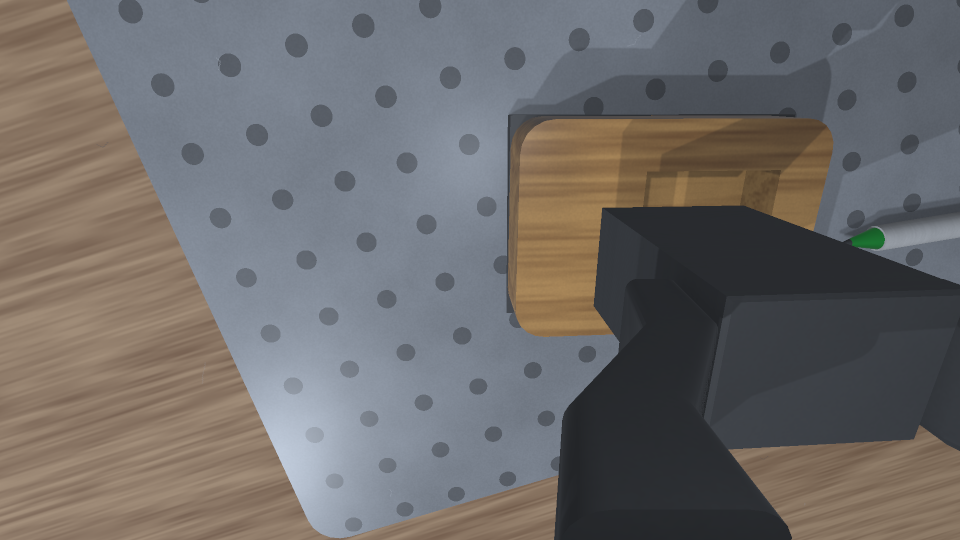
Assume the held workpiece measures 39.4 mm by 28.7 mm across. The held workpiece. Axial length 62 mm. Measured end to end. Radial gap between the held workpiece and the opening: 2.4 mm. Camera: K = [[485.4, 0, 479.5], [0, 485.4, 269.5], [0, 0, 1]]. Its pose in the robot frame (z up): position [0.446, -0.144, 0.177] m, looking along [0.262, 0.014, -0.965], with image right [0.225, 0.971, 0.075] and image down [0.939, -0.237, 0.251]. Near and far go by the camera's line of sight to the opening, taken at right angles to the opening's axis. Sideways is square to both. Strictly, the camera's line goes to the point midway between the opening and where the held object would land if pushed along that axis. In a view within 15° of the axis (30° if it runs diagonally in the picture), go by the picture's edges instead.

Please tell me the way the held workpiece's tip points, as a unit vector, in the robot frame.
[-0.09, 0.02, -1.00]
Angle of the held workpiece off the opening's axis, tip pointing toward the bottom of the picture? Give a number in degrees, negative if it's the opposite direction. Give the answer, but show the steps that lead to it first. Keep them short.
Tip at [665, 256]
50 mm back along its center line: [782, 341]
If it were straight, that would be at [782, 341]
The difference has a component of 0.0 px toward the bottom of the picture
At about 5.55 px/mm, that's 0.0 / 5.55 = 0.0 mm
Its tail end leans asin(0.0 / 50) = 0° that way
Answer: 0
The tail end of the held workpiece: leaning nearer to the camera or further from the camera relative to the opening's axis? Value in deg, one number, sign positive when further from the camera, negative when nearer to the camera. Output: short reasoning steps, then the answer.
Tip at [665, 256]
50 mm back along its center line: [782, 341]
If it were straight, that would be at [782, 341]
The difference has a component of 0.0 px nearer to the camera
At about 4.5 px/mm, that's 0.0 / 4.5 = 0.0 mm
Its tail end leans asin(0.0 / 50) = 0° that way
Answer: 0
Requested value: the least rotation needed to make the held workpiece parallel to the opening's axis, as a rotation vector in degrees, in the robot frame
[0, 0, 0]
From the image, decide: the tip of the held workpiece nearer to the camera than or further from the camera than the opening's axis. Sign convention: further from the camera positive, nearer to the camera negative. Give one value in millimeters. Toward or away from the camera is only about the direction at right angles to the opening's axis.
-19.4
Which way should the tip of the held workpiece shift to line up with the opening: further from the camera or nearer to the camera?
further
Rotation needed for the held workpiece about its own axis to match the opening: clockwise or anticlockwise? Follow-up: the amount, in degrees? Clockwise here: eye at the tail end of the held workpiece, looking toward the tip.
0°
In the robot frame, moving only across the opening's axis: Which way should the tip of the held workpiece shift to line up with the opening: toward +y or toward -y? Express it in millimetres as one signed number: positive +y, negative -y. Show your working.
Move toward the bottom of the picture ≈ -14.6 mm, along [0.74, -0.67, -0.08]
Move further from the camera ≈ 19.4 mm, along [0.67, 0.74, -0.05]
y: -14.6 × -0.67 + 19.4 × 0.74 = 24.1 mm
Answer: 24.1
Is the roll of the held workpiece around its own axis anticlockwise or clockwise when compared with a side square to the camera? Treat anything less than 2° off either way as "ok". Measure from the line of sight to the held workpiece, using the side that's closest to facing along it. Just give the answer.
anticlockwise
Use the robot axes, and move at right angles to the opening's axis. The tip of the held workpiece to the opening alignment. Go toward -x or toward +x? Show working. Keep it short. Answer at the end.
Move toward the bottom of the picture ≈ -14.6 mm, along [0.74, -0.67, -0.08]
Move further from the camera ≈ 19.4 mm, along [0.67, 0.74, -0.05]
x: -14.6 × 0.74 + 19.4 × 0.67 = 2.2 mm
Answer: +x
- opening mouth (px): [706, 222]
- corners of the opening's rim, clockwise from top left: [647, 171], [781, 170], [760, 268], [635, 271]
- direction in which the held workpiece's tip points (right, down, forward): [-0.07, -0.34, 0.94]
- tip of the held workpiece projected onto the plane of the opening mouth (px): [634, 233]
